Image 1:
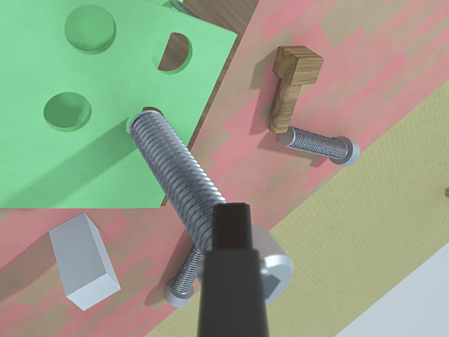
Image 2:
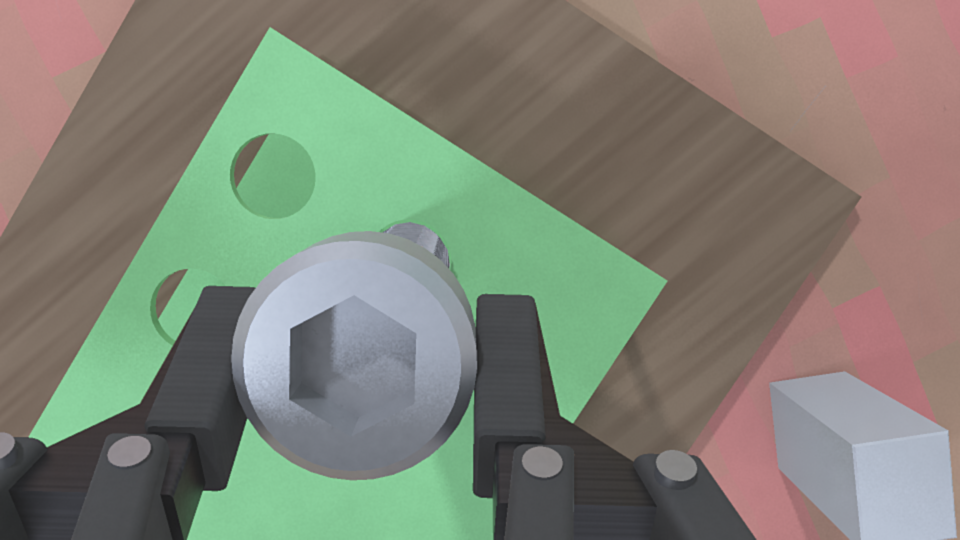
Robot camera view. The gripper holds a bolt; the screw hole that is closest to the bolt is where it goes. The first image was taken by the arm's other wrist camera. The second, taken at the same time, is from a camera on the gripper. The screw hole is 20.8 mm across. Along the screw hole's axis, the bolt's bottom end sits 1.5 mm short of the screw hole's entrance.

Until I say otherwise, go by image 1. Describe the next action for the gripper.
It's lined up and straight, so push it straight in.
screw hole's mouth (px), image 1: (145, 124)
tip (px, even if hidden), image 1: (146, 126)
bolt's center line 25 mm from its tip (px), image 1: (165, 153)
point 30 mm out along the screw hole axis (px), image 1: (168, 157)
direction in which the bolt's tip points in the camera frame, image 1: [-0.48, -0.59, 0.65]
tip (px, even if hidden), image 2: (409, 261)
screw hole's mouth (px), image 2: (409, 261)
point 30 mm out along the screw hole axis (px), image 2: (400, 278)
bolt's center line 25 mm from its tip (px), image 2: (401, 275)
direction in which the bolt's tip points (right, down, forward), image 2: [-0.01, -0.13, 0.99]
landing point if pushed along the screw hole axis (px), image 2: (409, 261)
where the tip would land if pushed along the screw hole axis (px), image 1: (145, 124)
